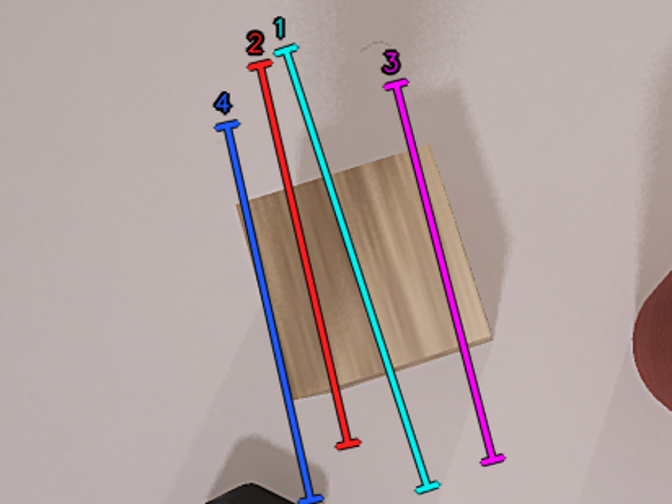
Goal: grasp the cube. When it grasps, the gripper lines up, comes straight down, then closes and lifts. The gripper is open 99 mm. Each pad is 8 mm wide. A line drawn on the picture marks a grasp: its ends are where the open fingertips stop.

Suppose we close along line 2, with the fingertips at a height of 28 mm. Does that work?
Yes
